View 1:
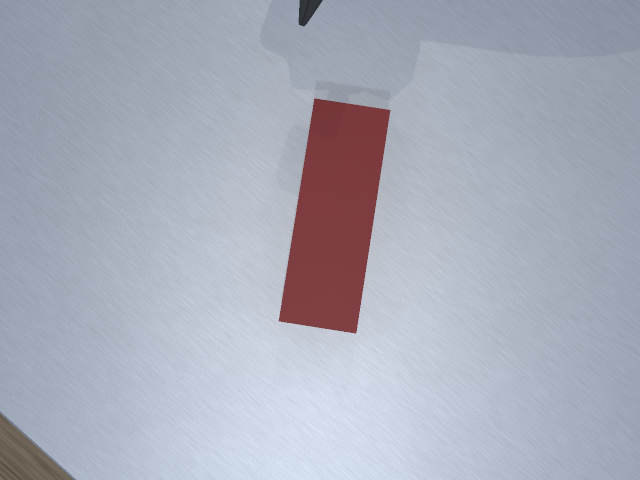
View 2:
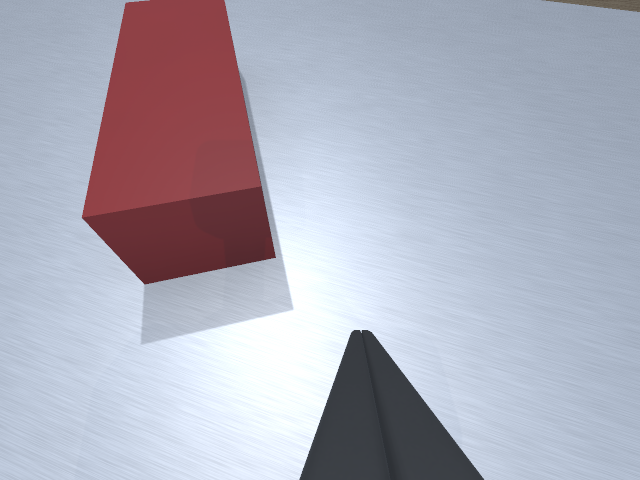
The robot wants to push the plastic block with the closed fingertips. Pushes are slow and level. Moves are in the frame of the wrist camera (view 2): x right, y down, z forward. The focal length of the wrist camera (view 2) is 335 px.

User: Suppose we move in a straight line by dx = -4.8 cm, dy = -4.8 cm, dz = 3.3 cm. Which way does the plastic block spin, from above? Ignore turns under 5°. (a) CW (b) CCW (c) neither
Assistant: c

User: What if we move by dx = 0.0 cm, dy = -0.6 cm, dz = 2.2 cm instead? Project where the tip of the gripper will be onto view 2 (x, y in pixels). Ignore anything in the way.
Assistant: (352, 299)

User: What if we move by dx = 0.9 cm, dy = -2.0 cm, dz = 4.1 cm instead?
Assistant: (370, 252)

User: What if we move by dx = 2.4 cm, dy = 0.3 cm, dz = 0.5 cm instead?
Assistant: (444, 343)

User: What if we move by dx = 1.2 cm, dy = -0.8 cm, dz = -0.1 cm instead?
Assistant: (409, 306)

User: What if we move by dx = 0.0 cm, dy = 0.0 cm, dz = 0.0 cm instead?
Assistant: (360, 335)

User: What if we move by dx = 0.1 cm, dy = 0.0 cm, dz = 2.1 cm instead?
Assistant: (356, 317)

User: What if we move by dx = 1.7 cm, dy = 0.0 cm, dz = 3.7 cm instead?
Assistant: (395, 307)

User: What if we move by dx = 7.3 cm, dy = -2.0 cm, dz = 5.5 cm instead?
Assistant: (518, 252)
